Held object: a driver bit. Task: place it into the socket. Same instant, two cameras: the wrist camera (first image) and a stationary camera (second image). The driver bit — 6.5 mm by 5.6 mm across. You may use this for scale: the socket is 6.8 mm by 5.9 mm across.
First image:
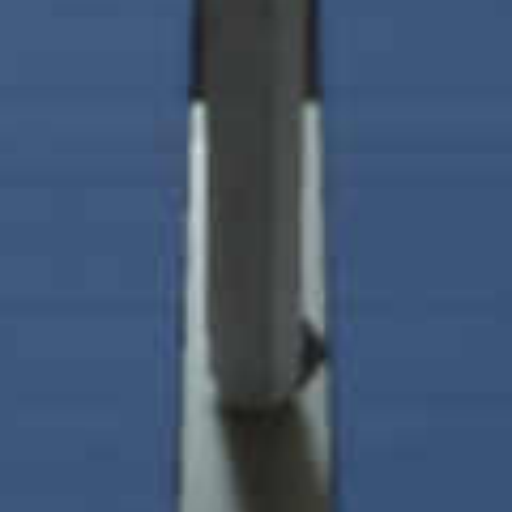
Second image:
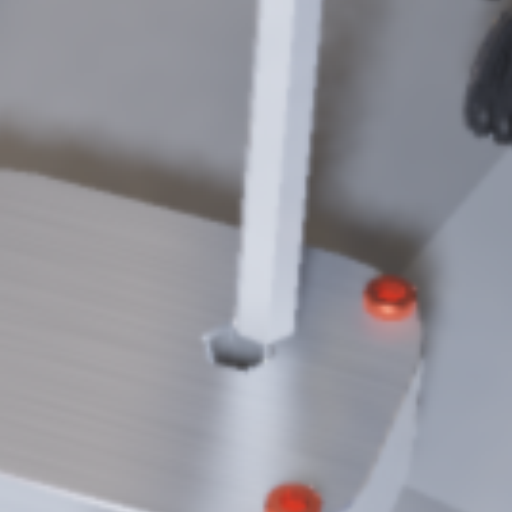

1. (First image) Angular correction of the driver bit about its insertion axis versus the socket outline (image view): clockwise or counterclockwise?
counterclockwise

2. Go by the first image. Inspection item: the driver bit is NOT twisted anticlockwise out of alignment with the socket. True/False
True

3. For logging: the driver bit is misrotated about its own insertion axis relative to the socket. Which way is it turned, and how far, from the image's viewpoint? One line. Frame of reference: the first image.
clockwise 6 degrees

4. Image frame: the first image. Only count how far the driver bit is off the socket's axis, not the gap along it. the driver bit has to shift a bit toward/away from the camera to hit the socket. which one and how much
away, 3 mm

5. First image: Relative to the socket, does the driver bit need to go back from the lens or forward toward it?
Back from the lens, 3 mm.

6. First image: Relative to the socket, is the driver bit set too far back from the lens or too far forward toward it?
Too far forward toward the lens, 3 mm.

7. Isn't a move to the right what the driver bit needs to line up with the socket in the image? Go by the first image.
Yes
